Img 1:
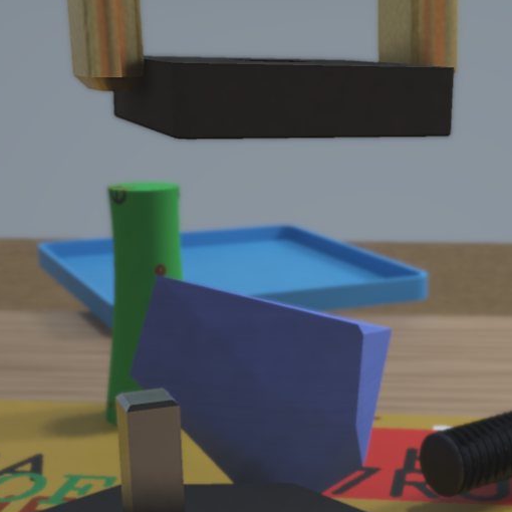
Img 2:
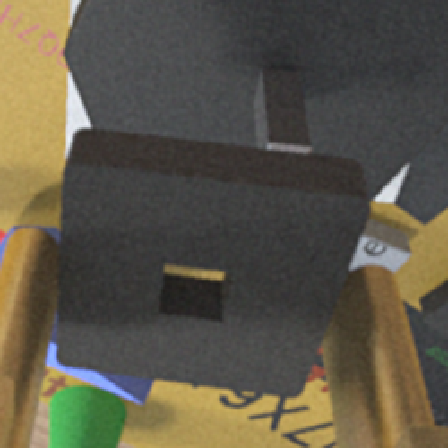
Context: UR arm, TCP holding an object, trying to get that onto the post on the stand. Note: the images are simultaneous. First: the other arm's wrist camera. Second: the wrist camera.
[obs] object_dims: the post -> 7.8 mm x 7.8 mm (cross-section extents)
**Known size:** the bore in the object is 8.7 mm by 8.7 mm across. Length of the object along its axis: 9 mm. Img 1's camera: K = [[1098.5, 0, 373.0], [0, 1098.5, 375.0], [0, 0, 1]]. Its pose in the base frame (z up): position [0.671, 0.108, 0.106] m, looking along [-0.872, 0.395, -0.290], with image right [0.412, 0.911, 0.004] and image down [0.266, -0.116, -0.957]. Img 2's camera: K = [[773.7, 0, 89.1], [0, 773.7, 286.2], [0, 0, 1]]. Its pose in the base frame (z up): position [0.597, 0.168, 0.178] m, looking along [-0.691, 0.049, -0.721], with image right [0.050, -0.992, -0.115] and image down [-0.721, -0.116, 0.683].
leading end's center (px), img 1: (273, 126)
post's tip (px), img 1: (146, 396)
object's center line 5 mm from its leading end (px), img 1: (274, 88)
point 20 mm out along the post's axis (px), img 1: (139, 262)
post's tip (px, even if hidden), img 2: (285, 165)
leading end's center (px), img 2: (196, 252)
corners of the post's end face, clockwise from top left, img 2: (272, 149), (306, 152), (298, 180), (265, 177)
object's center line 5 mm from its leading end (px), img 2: (195, 276)
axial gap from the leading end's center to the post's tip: 39.2 mm
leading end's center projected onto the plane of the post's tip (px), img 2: (199, 108)
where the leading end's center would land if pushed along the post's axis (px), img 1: (280, 400)
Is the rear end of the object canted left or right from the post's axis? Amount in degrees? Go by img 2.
1° left
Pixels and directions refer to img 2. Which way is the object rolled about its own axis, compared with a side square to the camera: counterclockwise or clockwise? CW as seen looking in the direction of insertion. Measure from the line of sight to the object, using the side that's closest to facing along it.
clockwise
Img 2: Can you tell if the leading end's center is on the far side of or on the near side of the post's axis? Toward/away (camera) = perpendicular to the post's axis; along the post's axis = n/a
near side
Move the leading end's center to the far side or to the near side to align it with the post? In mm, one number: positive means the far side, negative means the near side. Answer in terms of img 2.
13.5
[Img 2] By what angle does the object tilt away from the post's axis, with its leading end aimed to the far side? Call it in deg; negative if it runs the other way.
1
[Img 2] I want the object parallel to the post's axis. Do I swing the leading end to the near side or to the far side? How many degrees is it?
1° to the near side
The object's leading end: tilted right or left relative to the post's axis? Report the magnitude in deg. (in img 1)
1° left
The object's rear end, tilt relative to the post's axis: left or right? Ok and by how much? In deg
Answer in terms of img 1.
1° right
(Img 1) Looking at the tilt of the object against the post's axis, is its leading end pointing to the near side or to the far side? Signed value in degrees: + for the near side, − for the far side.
0
